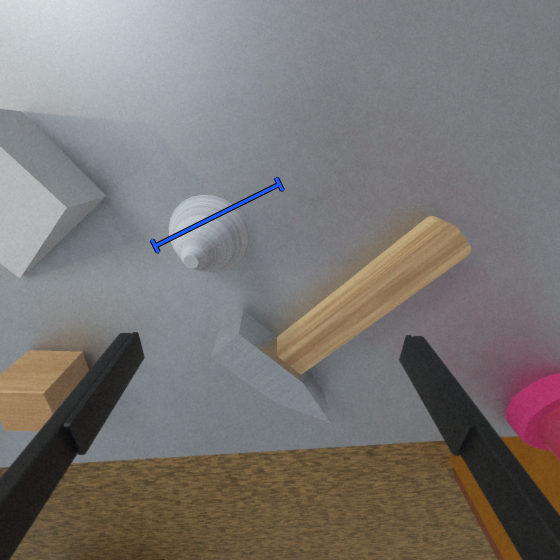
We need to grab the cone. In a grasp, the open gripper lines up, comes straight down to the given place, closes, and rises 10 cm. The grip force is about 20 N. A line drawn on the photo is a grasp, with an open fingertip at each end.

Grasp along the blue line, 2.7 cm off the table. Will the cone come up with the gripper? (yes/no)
no
